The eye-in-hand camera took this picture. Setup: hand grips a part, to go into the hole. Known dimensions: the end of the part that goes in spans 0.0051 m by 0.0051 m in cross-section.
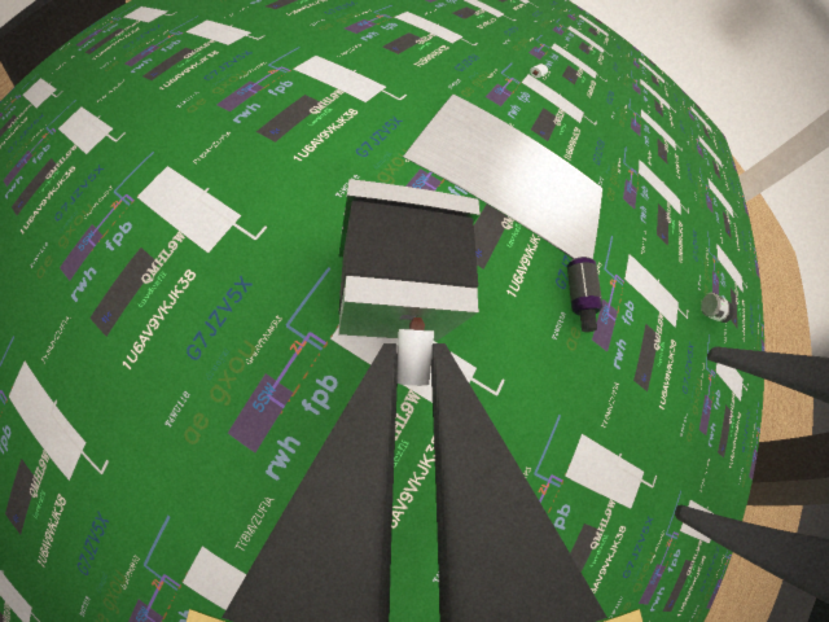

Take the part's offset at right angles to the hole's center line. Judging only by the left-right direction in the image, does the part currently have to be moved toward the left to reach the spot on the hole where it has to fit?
Yes
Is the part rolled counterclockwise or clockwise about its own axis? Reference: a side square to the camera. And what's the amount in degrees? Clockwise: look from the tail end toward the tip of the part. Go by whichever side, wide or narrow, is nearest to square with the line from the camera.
Hard to tell from this view: probably between 34° clockwise and 13° counterclockwise. I'd look again from closer, or from another side.
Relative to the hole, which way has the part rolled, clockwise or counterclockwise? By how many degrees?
Can't tell exactly from this view: probably between 28° clockwise and 18° counterclockwise. I'd look again from closer, or from another side.
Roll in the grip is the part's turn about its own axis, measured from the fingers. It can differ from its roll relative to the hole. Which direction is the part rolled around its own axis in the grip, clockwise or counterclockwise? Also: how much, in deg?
Unclear from this view: somewhere between 24° clockwise and 22° counterclockwise. A closer look or another angle would help.
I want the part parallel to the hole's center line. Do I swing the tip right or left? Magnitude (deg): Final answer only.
4° left
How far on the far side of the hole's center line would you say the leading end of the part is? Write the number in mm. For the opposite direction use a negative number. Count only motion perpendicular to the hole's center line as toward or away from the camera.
-1.6
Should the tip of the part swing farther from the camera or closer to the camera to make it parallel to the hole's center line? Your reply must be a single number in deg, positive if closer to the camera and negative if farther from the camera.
-15
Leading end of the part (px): (417, 317)
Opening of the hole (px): (408, 317)
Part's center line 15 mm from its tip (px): (414, 355)
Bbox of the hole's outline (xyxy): [399, 314, 417, 319]
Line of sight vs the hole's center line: 73°
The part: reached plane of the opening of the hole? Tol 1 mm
Yes
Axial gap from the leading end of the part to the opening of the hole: 0.5 mm
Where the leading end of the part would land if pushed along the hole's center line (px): (417, 316)
